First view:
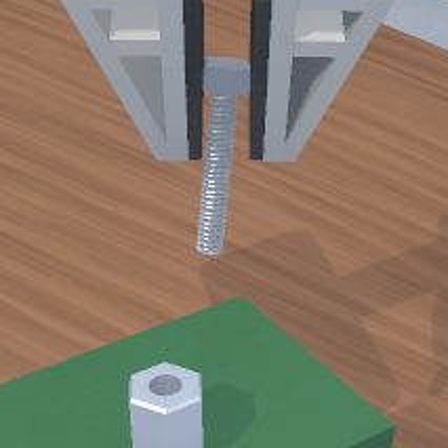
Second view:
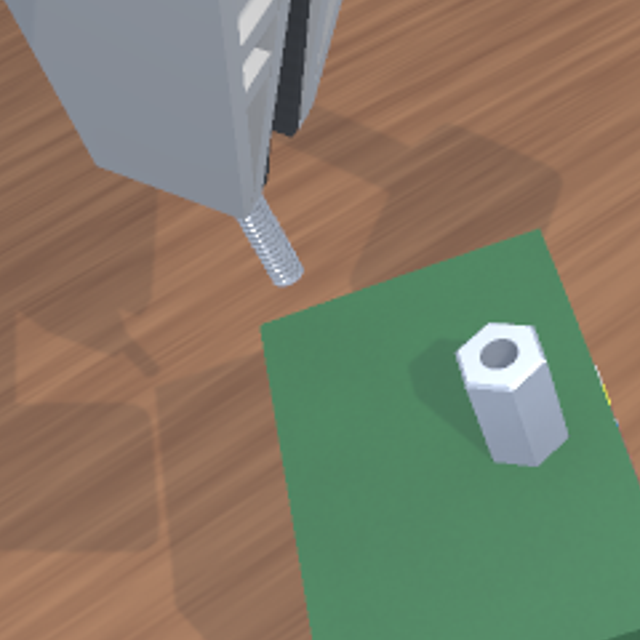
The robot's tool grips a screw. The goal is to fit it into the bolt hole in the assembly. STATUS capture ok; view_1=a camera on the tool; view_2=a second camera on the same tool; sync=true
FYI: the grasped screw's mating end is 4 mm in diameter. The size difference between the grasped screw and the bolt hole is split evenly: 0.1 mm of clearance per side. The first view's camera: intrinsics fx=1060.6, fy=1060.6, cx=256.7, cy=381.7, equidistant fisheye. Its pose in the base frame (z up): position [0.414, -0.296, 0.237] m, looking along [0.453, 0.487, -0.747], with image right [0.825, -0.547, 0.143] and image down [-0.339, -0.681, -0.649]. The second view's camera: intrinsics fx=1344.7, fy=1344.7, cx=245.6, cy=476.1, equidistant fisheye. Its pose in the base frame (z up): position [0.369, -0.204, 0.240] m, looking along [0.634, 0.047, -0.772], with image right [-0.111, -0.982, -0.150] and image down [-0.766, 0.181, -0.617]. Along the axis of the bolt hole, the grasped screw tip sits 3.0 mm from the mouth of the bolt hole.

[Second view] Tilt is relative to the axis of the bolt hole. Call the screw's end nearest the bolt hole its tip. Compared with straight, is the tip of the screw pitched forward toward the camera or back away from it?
The tip is pitched forward toward the camera.
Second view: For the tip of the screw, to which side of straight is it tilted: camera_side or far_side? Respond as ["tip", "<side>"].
["tip", "camera_side"]
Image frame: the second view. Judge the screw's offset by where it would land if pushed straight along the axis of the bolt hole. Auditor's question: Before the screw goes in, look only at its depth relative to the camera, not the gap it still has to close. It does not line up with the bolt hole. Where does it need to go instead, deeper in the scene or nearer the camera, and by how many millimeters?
Nearer the camera, 21 mm
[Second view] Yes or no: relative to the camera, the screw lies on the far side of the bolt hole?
Yes
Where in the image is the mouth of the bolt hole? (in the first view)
x=165, y=385
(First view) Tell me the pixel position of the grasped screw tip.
x=209, y=250
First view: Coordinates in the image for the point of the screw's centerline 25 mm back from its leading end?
x=226, y=81
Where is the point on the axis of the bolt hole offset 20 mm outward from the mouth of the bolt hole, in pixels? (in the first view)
x=160, y=247
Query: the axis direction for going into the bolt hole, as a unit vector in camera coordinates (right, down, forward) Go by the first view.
[-0.02, 0.78, 0.62]
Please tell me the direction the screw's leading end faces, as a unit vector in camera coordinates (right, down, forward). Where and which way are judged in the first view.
[-0.11, 0.86, 0.50]
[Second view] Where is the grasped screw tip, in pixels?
x=289, y=276
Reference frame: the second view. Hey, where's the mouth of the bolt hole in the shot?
x=499, y=354
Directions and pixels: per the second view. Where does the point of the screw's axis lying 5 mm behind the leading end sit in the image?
x=270, y=243
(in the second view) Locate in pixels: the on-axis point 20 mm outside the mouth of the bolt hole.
x=452, y=220
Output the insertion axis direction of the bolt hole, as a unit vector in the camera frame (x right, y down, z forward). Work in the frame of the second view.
[0.36, 0.56, 0.74]
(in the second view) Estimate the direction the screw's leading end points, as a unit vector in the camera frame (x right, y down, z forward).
[0.44, 0.65, 0.62]
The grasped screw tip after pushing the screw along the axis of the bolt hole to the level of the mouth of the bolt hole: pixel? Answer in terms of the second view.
x=297, y=293
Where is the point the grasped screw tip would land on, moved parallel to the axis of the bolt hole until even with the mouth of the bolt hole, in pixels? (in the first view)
x=209, y=267
